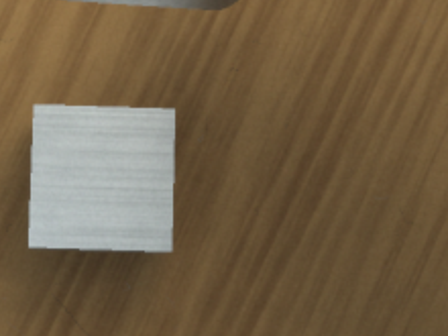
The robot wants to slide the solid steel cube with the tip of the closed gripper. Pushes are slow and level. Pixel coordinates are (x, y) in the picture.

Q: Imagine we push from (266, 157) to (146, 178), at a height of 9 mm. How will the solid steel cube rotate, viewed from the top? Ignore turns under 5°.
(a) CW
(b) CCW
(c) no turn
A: c
